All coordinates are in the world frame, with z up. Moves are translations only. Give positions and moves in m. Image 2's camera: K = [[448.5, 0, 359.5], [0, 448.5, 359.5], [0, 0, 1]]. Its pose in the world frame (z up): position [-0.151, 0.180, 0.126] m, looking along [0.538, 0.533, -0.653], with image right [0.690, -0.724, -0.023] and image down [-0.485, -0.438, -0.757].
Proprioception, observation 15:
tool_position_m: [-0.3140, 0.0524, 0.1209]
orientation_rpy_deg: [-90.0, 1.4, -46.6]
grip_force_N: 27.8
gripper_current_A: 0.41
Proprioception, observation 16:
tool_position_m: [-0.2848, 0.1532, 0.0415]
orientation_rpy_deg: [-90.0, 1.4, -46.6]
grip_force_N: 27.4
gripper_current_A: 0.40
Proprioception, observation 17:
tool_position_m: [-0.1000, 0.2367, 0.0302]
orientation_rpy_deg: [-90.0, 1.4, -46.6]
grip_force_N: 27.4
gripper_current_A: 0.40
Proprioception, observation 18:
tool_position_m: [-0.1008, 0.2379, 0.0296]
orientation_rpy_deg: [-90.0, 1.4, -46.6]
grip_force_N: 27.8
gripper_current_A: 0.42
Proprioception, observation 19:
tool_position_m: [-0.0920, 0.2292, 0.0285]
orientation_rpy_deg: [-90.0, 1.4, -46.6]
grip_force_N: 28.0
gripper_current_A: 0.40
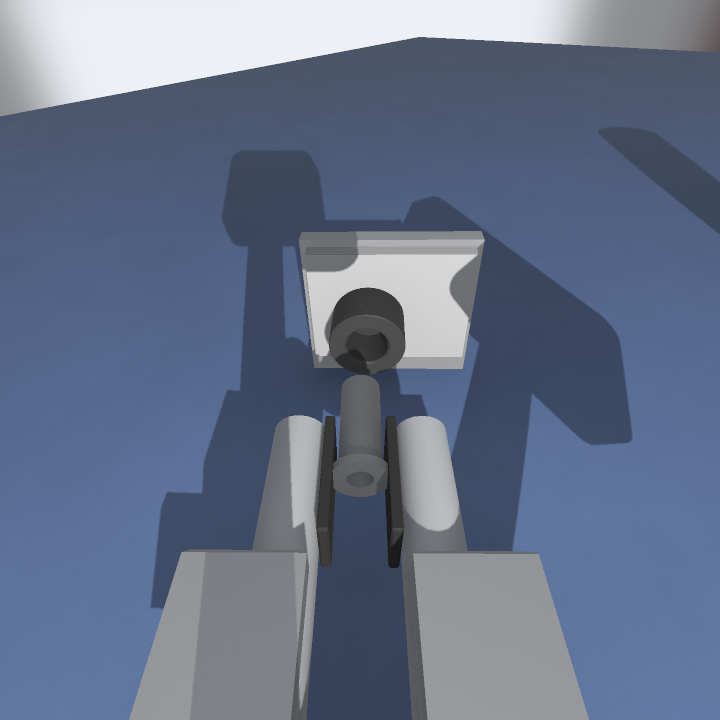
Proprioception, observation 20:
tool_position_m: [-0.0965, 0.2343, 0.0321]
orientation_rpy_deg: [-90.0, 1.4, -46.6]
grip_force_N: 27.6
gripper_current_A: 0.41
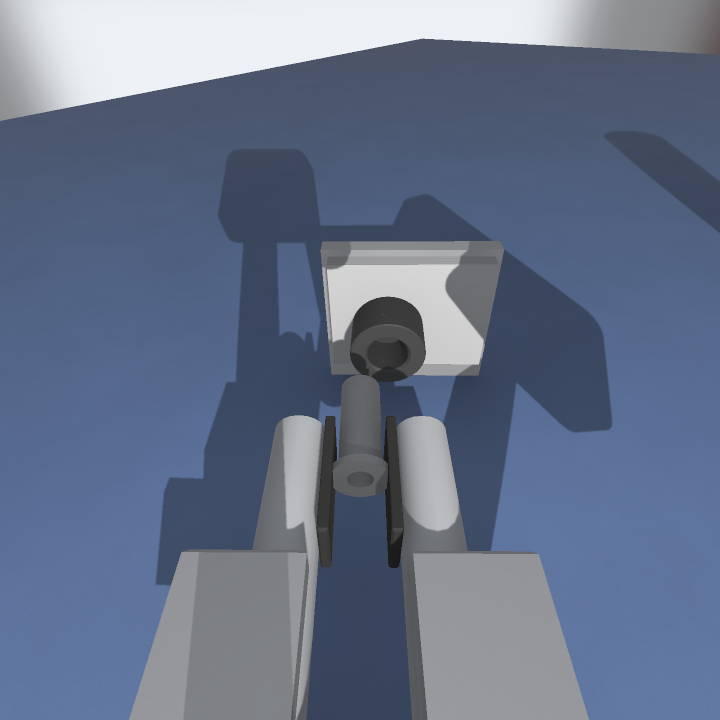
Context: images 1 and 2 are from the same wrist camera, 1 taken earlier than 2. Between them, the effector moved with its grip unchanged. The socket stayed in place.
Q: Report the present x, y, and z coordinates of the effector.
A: [-0.0965, 0.2343, 0.0321]

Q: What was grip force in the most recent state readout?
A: 27.6 N
